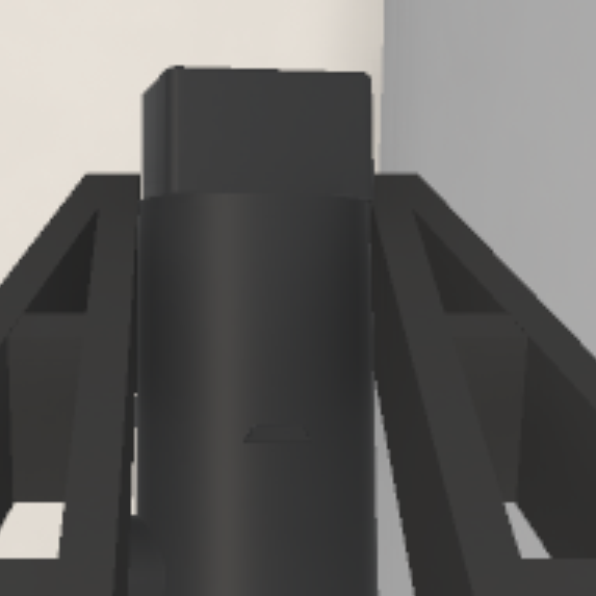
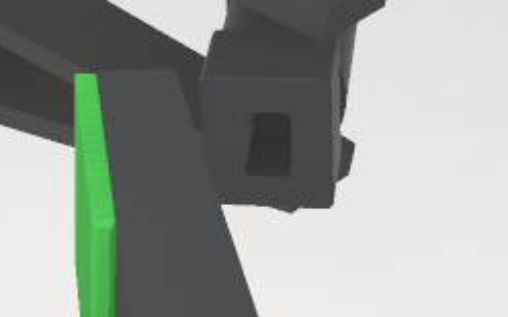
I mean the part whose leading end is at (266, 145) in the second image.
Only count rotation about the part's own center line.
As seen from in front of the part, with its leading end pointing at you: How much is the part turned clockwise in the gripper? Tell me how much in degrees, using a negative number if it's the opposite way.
-10

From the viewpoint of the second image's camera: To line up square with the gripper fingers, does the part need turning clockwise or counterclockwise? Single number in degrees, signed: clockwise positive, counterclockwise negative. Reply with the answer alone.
10

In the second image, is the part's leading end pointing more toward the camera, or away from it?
toward

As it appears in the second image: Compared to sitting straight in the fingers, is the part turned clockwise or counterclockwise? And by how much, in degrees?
counterclockwise, 10°
